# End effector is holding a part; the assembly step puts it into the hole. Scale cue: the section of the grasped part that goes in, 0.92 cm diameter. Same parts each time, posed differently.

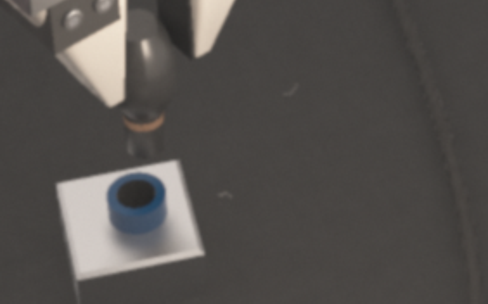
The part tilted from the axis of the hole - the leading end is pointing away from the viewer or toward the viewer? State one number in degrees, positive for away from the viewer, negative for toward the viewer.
-5
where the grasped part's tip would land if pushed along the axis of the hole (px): x=148, y=171
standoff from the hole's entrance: 8.5 mm

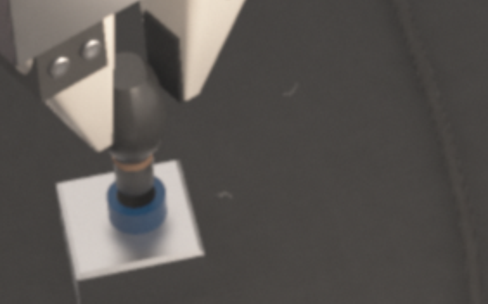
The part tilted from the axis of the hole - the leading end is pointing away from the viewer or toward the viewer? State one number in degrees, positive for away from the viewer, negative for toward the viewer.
0
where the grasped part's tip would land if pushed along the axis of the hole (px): x=136, y=193
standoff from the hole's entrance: 3.9 mm
